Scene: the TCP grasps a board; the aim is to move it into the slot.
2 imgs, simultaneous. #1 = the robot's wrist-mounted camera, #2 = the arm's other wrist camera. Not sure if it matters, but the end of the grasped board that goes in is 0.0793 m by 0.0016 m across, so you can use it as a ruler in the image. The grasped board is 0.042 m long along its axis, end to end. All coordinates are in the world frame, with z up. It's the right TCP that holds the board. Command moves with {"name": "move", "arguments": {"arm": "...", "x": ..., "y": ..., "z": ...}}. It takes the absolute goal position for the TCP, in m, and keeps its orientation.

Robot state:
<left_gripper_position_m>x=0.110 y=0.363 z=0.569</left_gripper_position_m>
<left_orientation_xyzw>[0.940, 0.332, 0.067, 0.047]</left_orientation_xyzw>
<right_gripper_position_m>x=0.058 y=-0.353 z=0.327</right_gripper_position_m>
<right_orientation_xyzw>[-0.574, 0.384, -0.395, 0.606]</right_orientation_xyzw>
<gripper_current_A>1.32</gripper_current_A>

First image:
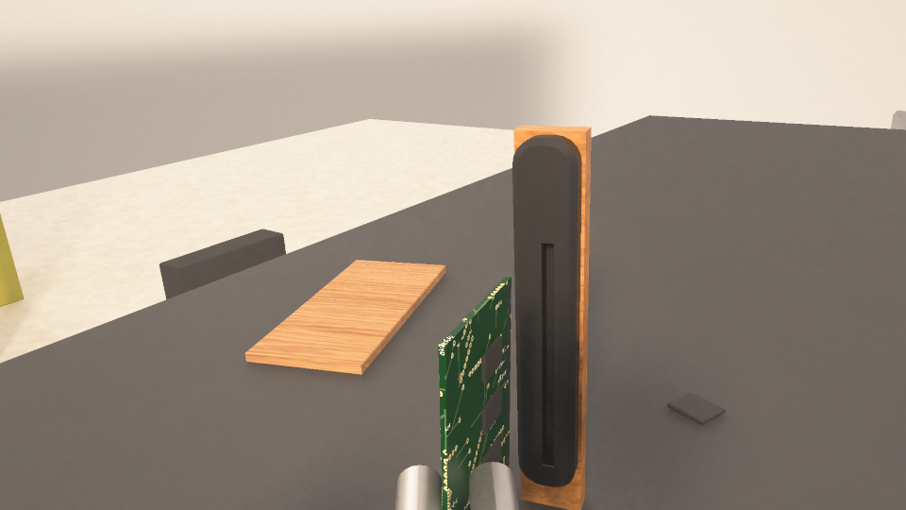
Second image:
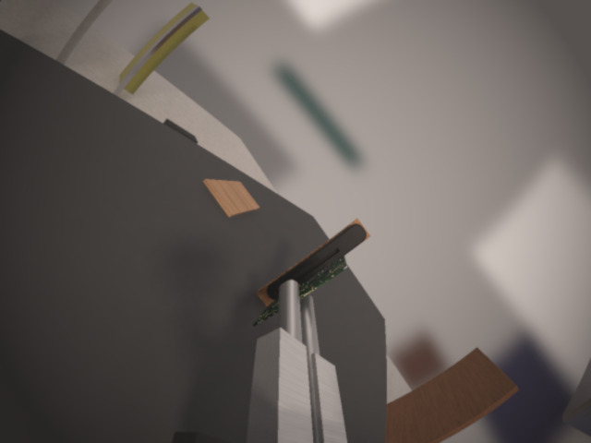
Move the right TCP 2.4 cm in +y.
{"name": "move", "arguments": {"arm": "right", "x": 0.058, "y": -0.329, "z": 0.327}}
